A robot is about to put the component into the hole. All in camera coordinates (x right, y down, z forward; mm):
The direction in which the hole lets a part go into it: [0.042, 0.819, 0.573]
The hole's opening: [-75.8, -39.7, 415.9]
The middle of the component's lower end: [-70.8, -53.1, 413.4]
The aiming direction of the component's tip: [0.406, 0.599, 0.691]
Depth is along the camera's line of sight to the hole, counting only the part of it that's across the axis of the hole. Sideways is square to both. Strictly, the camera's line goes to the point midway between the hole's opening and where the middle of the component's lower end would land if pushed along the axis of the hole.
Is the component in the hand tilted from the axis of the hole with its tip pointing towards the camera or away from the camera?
Away
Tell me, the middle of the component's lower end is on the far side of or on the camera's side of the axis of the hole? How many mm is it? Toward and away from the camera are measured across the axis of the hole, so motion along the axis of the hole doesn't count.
Far side, 4.3 mm
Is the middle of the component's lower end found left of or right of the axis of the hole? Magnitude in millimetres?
Right, 6.5 mm
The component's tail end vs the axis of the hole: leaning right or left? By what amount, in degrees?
Left, 24°
